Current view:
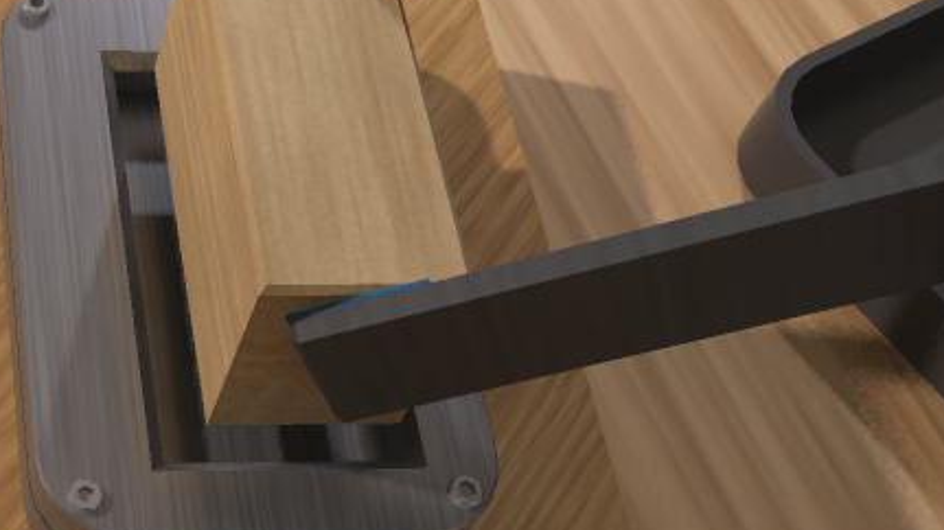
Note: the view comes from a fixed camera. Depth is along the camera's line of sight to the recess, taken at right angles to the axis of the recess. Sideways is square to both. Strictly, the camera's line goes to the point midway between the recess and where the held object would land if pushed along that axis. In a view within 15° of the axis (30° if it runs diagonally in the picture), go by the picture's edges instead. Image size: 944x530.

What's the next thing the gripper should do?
It's lined up and straight, so slide it straight in.

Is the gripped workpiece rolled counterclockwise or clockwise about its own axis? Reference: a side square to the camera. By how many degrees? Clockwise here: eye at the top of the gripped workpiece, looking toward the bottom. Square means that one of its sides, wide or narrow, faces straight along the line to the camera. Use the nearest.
Counterclockwise, 26°
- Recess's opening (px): (251, 243)
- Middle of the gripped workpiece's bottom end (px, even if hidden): (267, 238)
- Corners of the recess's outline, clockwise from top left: (115, 61), (323, 63), (408, 453), (166, 456)
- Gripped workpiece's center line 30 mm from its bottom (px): (324, 92)
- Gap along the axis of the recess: 1 mm
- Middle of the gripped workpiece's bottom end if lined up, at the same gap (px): (253, 238)
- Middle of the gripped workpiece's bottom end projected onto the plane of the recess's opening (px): (265, 243)
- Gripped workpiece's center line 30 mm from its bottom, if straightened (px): (324, 93)
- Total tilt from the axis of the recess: 0°
